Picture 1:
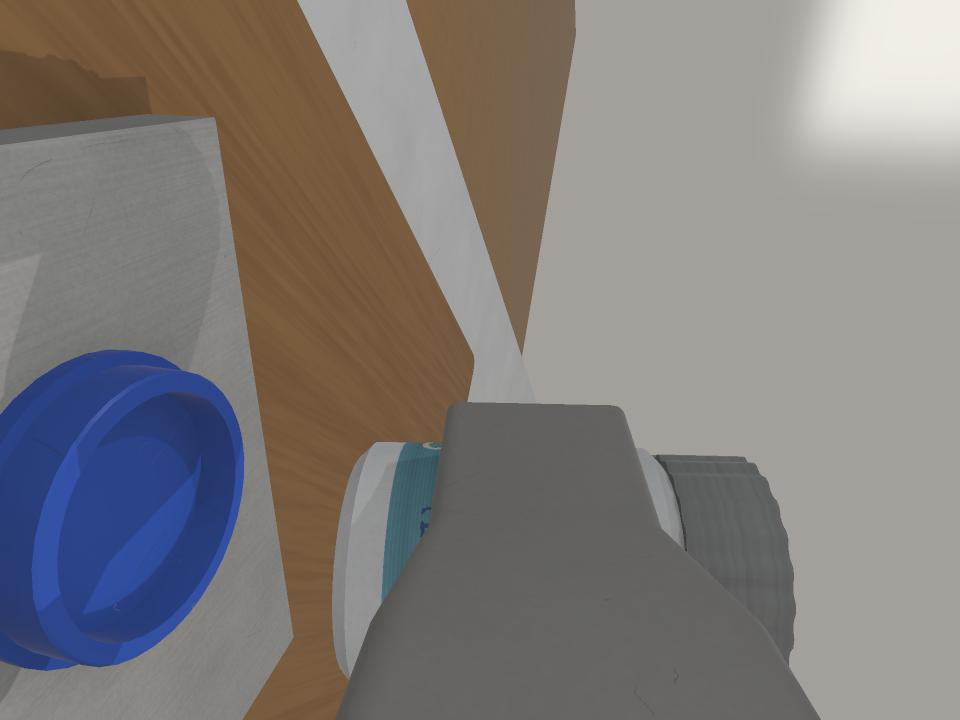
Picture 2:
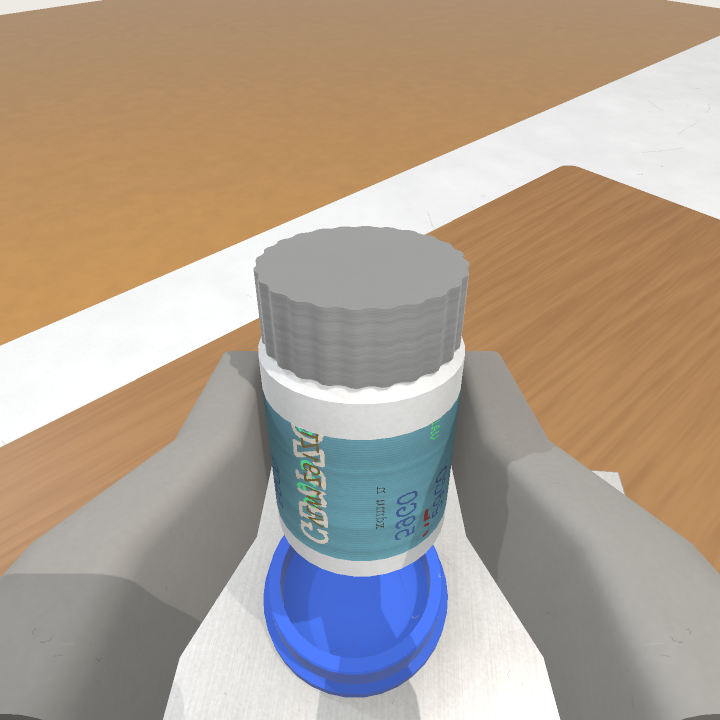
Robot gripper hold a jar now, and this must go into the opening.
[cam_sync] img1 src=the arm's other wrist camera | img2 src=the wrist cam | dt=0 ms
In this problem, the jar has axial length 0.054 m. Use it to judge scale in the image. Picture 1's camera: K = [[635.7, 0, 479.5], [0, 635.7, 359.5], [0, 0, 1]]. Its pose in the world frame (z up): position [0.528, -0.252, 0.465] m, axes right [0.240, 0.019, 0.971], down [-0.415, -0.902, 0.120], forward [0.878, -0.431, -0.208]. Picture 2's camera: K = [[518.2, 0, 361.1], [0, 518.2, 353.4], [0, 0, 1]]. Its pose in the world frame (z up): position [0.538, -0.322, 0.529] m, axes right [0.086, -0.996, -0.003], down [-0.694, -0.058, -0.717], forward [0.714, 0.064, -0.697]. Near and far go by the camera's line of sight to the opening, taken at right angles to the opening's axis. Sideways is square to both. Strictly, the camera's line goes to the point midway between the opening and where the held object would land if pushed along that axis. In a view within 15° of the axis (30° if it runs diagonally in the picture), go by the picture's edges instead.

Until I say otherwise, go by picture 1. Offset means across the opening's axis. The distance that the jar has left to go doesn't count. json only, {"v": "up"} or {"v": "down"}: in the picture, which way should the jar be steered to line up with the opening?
{"v": "up"}
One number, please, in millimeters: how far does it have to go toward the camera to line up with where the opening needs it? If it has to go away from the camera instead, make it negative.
+1 mm
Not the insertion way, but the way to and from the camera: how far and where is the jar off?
1 mm too far from the camera
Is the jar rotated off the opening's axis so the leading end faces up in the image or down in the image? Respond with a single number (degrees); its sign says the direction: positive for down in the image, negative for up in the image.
9
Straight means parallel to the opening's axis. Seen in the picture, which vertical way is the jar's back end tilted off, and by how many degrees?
Up, 9°
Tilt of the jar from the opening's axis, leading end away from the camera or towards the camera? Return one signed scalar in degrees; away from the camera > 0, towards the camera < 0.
-8
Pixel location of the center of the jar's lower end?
(359, 559)
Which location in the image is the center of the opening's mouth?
(162, 512)
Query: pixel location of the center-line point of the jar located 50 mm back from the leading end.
(712, 569)
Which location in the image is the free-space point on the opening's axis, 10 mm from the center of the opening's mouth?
(221, 523)
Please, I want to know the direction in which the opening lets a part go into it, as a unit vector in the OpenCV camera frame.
[-0.97, -0.12, 0.21]
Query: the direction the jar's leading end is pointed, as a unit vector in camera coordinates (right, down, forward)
[-1.00, -0.02, 0.03]
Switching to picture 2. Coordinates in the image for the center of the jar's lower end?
(361, 509)
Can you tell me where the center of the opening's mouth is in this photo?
(355, 574)
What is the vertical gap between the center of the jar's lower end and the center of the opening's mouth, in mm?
32 mm
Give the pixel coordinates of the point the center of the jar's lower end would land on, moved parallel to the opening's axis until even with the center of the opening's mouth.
(362, 574)
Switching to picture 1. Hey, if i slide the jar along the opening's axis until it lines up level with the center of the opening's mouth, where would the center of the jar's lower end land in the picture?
(165, 520)
